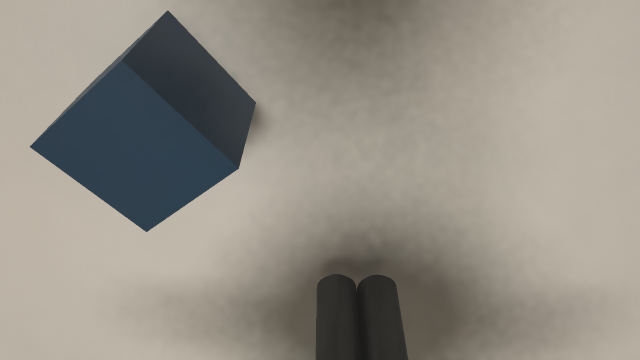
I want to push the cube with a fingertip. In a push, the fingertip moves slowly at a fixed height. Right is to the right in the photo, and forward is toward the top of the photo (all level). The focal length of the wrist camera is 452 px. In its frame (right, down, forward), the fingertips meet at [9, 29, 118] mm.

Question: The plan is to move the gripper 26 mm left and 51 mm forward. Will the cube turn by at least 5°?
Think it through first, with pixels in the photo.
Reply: The push goes from [355, 289] to [232, 115].
In the photo, it goes mostly up.
The center of mass is at [157, 121]. Projected to the push's height, it's at [164, 110].
The push's line passes right of the center of mass.
Pushing up, right of the center of mass, turns it counterclockwise.
Answer: Yes
